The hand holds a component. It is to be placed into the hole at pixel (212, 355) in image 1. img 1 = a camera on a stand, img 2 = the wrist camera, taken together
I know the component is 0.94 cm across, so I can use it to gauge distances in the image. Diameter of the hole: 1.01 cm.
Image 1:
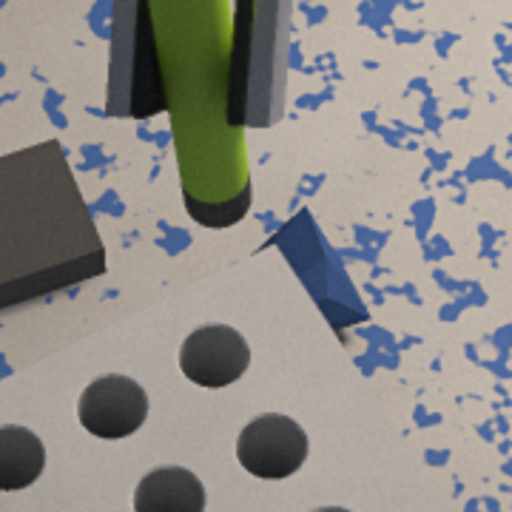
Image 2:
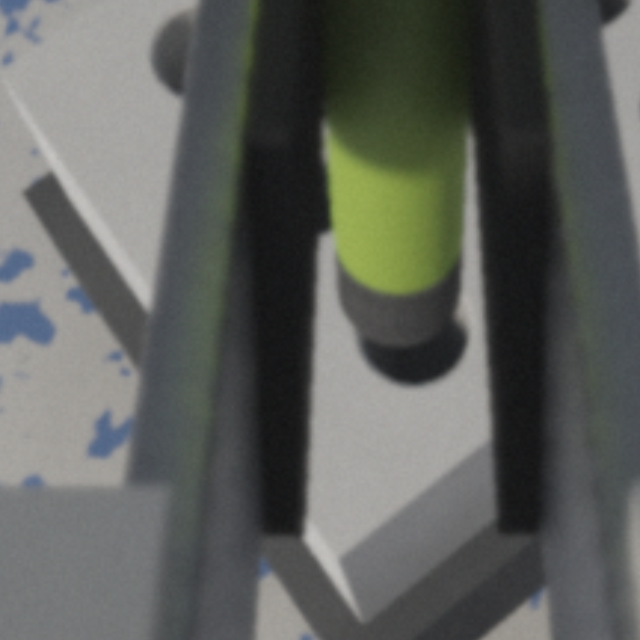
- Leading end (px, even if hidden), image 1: [218, 199]
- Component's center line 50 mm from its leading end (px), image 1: [195, 44]
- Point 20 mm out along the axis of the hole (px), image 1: [213, 290]
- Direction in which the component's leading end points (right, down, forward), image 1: [0.12, 0.31, 0.94]
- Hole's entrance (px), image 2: [414, 326]
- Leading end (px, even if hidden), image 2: [399, 292]
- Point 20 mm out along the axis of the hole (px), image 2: [405, 263]
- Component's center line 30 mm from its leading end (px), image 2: [397, 93]
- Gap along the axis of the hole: 34.4 mm
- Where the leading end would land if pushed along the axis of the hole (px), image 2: [416, 399]
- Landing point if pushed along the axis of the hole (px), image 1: [217, 317]
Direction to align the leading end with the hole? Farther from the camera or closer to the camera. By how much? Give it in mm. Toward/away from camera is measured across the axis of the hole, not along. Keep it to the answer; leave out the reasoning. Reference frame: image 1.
Closer, 6.4 mm
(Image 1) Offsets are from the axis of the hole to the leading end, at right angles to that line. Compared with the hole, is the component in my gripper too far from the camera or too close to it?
It's too far from the camera.
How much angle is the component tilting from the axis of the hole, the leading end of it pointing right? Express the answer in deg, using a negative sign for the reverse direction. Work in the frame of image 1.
3
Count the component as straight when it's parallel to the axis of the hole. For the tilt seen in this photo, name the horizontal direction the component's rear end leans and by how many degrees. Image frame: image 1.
Left, 3°
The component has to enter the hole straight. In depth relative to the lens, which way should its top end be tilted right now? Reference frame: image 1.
Away from the lens
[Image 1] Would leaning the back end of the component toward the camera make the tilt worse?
Yes
